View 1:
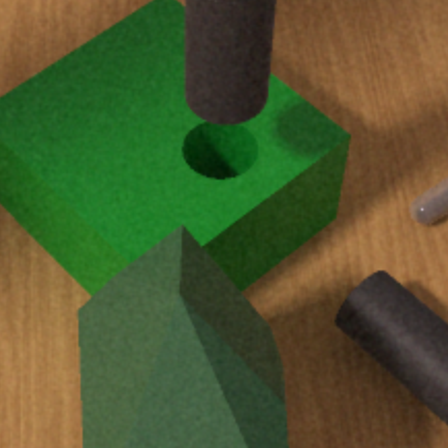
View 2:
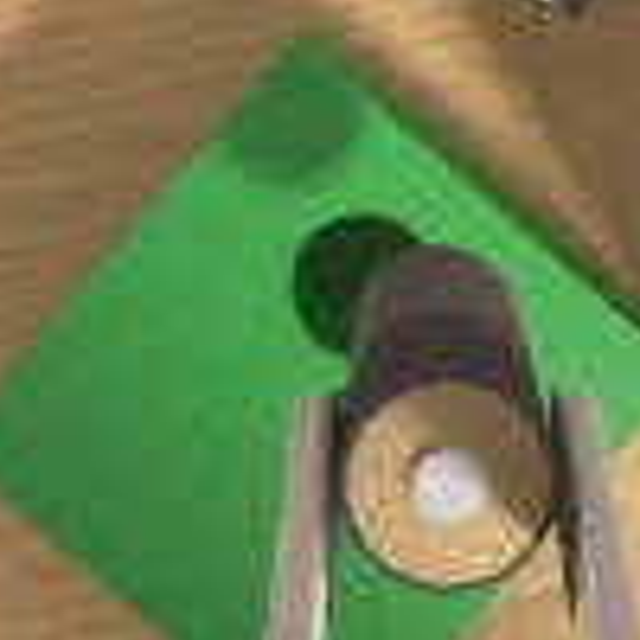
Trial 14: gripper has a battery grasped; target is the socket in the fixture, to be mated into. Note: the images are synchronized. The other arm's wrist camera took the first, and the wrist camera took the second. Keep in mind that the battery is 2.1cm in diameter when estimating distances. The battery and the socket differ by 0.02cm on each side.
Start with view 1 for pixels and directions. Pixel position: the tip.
(226, 94)
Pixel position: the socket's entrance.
(220, 149)
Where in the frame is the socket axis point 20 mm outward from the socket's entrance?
(222, 102)
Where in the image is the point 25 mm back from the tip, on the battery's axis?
(229, 23)
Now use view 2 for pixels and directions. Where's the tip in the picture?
(436, 325)
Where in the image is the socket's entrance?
(363, 286)
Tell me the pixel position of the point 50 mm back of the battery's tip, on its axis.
(444, 428)
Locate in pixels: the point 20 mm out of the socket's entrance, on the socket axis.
(360, 315)
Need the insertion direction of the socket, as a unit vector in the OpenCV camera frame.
[0.00, -0.02, 1.00]
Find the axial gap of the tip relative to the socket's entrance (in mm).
35 mm
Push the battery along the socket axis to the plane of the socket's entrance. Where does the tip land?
(433, 274)
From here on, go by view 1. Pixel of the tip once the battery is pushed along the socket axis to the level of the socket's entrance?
(222, 177)
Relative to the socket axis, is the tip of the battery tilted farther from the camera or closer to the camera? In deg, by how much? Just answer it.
0.0 degrees
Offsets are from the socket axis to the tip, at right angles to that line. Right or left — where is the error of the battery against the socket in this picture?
Right
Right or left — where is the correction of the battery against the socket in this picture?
Left
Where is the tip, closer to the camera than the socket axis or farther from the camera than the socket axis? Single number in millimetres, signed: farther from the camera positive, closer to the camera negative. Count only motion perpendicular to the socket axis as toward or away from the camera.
-10
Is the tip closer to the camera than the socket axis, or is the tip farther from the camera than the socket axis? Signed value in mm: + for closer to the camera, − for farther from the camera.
+10
